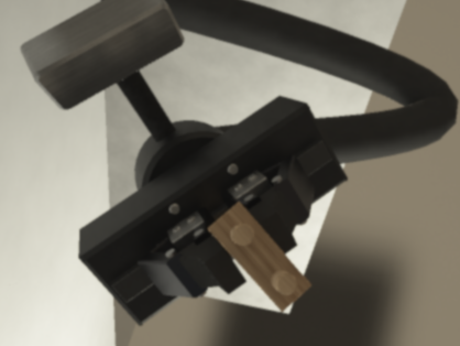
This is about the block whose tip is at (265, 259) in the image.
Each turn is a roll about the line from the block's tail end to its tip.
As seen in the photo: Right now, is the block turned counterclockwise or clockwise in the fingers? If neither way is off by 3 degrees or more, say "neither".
Counterclockwise
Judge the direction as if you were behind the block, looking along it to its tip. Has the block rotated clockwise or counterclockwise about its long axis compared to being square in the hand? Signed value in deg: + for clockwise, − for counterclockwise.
+6
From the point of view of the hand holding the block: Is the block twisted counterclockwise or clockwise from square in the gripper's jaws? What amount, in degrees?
6 degrees clockwise
